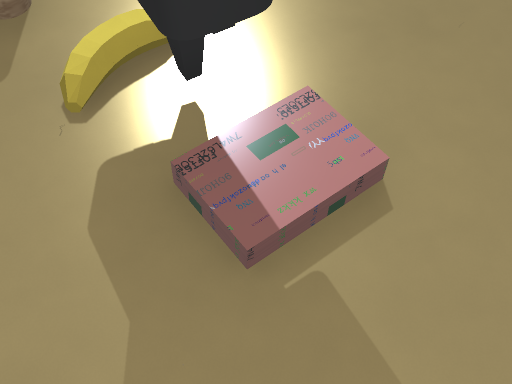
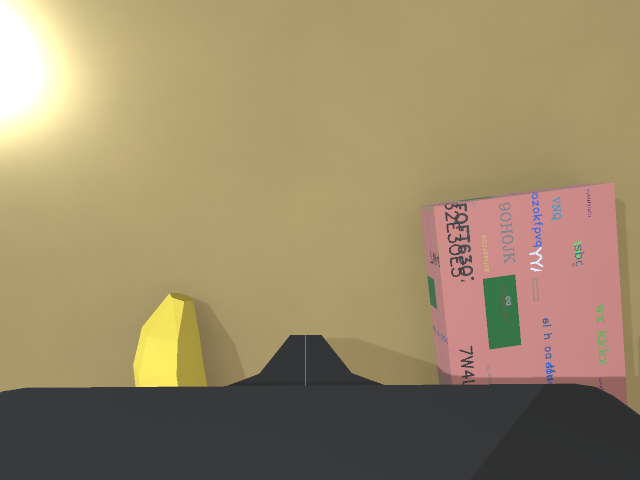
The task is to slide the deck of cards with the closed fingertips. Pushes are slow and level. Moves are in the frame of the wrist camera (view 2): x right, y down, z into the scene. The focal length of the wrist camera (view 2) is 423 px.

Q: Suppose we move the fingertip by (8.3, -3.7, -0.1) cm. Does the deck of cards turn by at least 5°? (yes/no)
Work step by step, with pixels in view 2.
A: The push goes from (305, 346) to (531, 246).
In view 2, it goes mostly right.
The center of mass is at (521, 312). Projected to the push's height, it's at (528, 315).
The push's line passes above the center of mass.
Pushing right, above the center of mass, turns it clockwise.
Answer: yes
